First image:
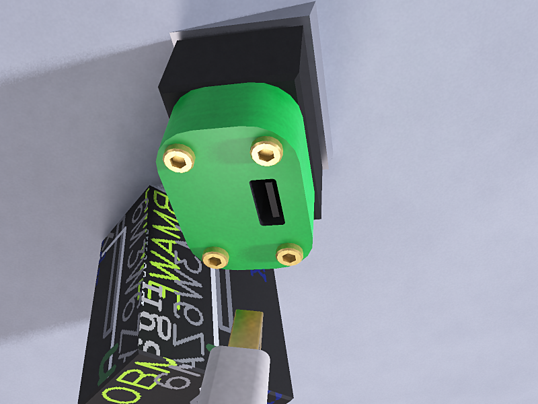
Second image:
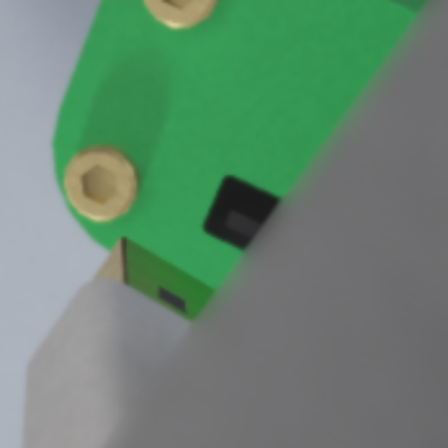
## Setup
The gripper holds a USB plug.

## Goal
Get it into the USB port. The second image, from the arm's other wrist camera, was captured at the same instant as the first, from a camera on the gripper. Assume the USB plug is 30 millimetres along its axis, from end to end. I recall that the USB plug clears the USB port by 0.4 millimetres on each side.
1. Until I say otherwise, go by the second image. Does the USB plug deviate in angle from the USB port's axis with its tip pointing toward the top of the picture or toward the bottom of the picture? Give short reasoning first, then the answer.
Tip at [183, 308]
10 mm back along its center line: [192, 383]
If it were straight, that would be at [147, 356]
The difference has a component of 26.5 px toward the bottom of the picture
At about 16.38 px/mm, that's 26.5 / 16.38 = 1.6 mm
Its tail end leans asin(1.6 / 10) = 9° that way, so its tip points toward the top of the picture
Answer: Up
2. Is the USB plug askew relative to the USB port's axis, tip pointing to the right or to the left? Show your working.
Tip at [183, 308]
10 mm back along its center line: [192, 383]
If it were straight, that would be at [147, 356]
The difference has a component of 42.6 px to the right
At about 16.89 px/mm, that's 42.6 / 16.89 = 2.5 mm
Its tail end leans asin(2.5 / 10) = 14° that way, so its tip points to the left
Answer: Left
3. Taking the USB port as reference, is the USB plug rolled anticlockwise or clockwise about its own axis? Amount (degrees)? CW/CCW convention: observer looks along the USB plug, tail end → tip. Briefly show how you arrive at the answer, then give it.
Across its tip, its midline runs from [102, 261] to [261, 353]
Matched to the USB port, that would run from [94, 277] to [270, 338]
So it's rolled about 11° clockwise
Answer: Clockwise, 11°
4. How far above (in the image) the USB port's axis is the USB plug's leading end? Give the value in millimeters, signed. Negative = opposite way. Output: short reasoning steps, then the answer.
Tip at [183, 308], USB port at [285, 235]
Gap along the axis ≈ 28.8 mm
Pushed straight in, it lands at [259, 206]
Its miss has a component of 28.4 px toward the top of the picture
Scale that way ≈ 12.44 px/mm
Offset = 28.4 / 12.44 = 2.3 mm
Answer: 2.3
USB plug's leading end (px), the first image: [248, 338]
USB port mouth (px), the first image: [267, 203]
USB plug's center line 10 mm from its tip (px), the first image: [240, 383]
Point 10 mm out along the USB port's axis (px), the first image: [263, 241]
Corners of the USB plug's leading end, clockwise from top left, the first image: [235, 308], [263, 310], [259, 367], [233, 364]
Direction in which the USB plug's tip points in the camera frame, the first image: [0.08, -0.45, 0.89]
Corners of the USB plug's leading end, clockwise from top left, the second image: [122, 233], [281, 326], [241, 379], [83, 289]
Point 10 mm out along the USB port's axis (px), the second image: [264, 268]
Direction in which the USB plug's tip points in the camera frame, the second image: [-0.07, -0.50, 0.86]
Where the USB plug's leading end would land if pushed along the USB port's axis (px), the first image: [263, 213]
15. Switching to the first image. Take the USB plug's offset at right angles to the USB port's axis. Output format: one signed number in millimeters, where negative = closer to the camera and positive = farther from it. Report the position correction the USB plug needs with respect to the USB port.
-3.1
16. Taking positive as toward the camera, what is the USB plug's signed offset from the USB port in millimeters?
-3.1 mm
